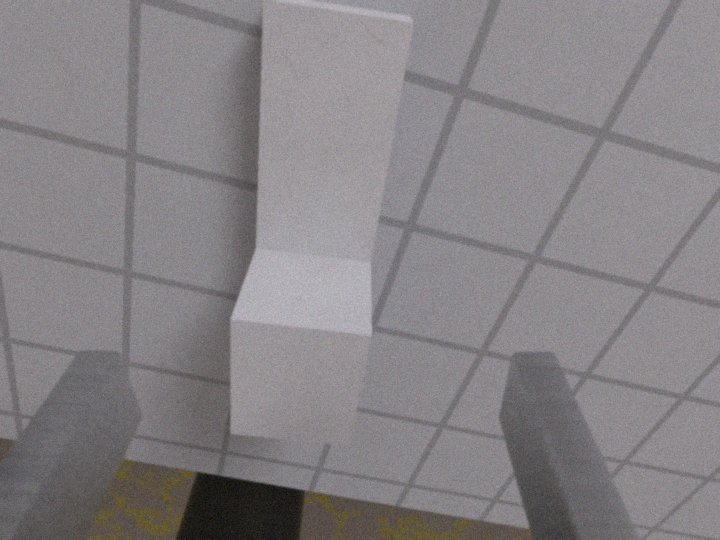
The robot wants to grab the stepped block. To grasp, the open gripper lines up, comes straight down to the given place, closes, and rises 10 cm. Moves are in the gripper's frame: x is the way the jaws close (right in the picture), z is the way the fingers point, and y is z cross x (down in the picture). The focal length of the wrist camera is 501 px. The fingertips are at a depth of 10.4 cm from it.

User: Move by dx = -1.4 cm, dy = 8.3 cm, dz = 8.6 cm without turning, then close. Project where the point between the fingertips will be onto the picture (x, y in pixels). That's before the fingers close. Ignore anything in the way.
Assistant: (311, 373)

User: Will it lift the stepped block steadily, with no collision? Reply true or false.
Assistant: true
